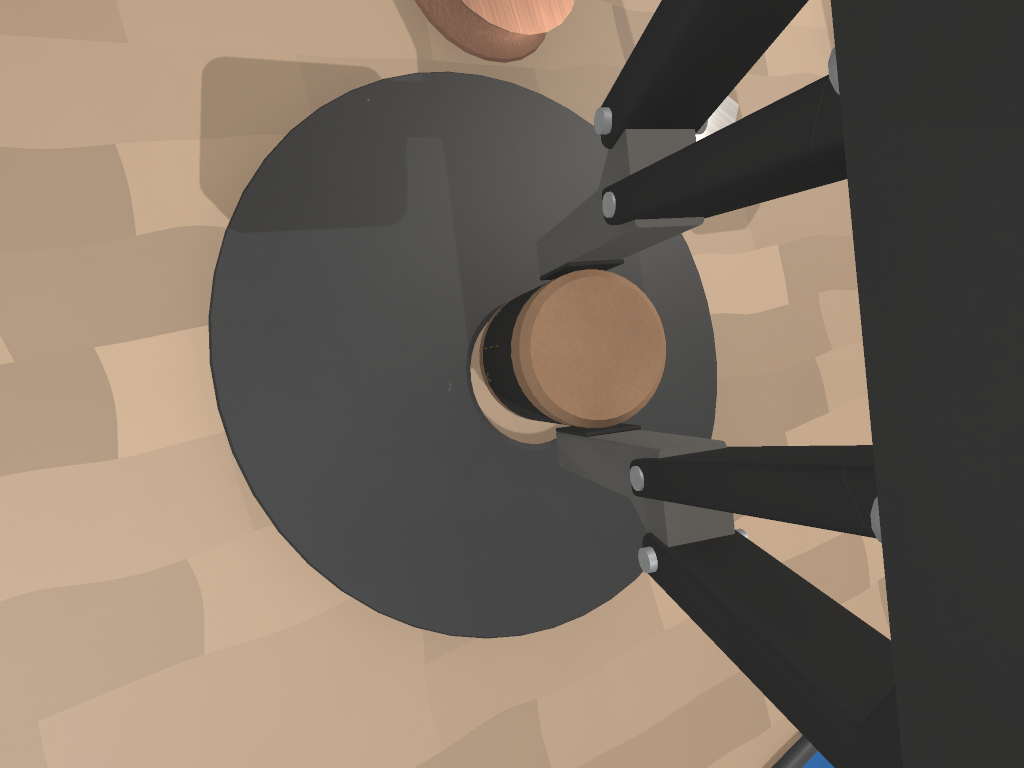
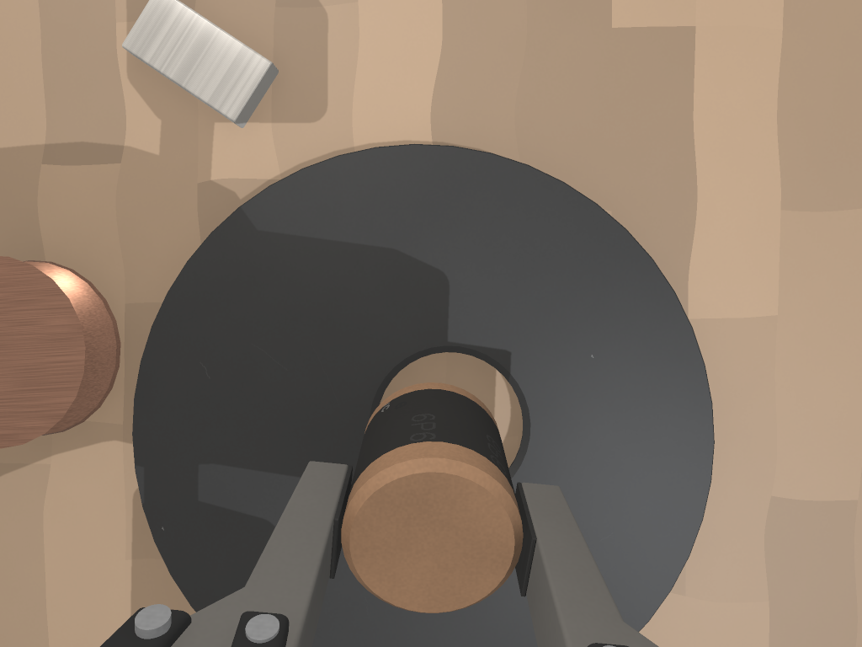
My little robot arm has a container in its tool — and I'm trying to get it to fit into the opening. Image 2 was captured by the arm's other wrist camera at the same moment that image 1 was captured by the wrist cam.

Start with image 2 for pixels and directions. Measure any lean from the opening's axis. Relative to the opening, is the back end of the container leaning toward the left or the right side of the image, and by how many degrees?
Toward the right side, 3 degrees
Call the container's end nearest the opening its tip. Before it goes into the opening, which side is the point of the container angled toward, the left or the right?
It's angled toward the left.
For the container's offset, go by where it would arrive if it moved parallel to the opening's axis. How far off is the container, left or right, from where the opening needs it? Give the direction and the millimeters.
5 mm left
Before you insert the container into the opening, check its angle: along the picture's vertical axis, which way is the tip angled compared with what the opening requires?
Up
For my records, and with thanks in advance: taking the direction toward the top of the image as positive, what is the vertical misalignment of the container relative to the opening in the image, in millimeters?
-3 mm
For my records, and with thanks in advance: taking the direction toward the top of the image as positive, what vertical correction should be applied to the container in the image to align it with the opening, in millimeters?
+3 mm
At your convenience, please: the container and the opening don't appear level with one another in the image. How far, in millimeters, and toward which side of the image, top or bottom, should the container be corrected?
Toward the top, 3 mm
